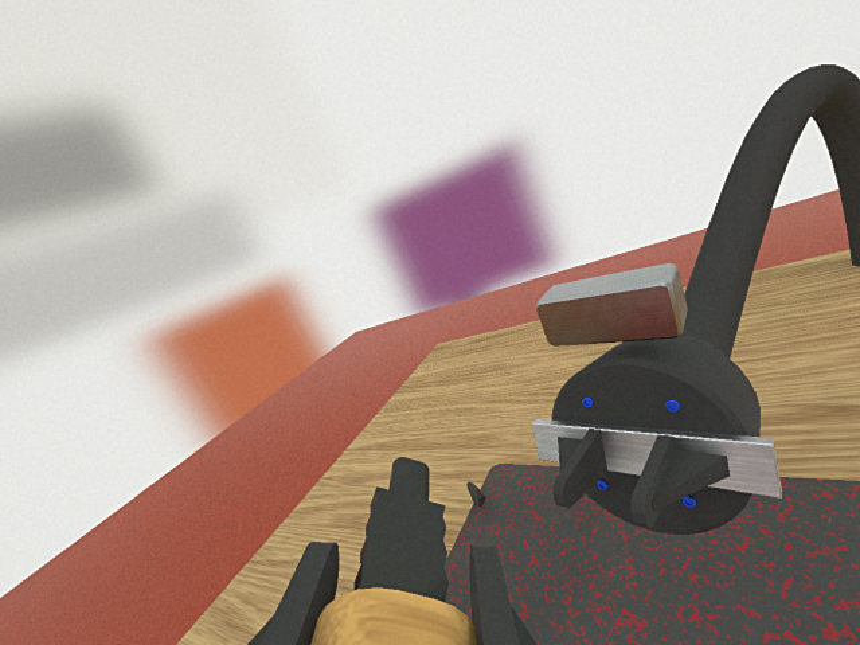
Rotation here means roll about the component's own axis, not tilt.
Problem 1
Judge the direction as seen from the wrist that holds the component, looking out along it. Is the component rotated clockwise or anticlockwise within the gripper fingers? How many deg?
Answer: Clockwise, 19 deg
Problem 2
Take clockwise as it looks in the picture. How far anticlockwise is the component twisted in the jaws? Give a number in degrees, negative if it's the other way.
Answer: -19
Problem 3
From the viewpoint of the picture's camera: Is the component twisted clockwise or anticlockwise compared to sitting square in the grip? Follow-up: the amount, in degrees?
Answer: Clockwise, 19 deg
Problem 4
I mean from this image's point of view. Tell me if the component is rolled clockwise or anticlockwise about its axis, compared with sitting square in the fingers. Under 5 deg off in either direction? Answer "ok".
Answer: Clockwise
